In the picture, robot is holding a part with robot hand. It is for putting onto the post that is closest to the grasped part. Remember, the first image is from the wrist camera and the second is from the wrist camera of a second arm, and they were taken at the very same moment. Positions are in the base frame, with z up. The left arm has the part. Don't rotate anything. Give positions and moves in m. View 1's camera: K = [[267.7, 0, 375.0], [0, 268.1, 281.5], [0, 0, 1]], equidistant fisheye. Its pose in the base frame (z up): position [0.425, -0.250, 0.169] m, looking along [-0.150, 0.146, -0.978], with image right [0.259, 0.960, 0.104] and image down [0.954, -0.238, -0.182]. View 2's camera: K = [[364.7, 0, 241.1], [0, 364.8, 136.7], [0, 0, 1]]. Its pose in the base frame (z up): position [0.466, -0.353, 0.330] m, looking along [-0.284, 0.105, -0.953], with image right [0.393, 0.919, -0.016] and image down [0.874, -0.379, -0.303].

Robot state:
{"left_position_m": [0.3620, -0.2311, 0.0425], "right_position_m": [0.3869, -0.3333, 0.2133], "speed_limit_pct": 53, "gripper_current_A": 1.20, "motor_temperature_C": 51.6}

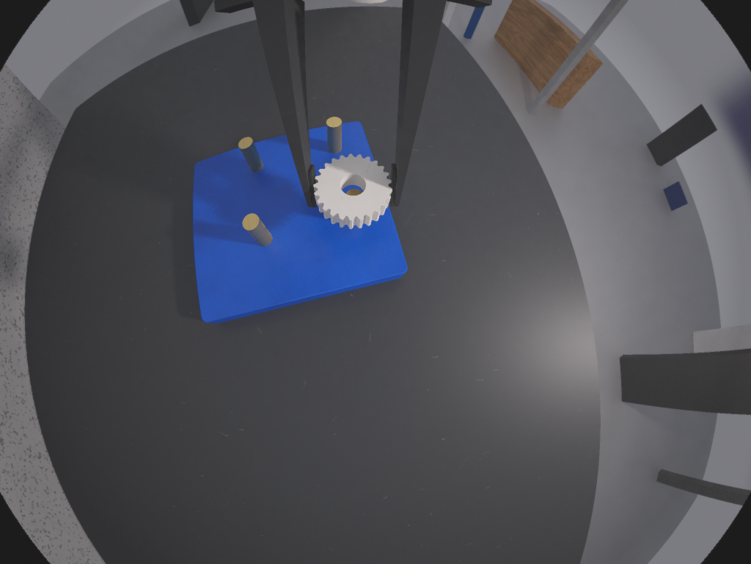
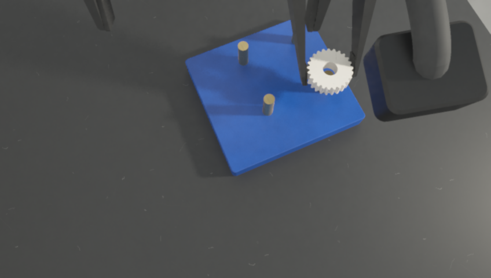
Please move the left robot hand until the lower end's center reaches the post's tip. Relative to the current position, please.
[0.0003, 0.0010, -0.0013]
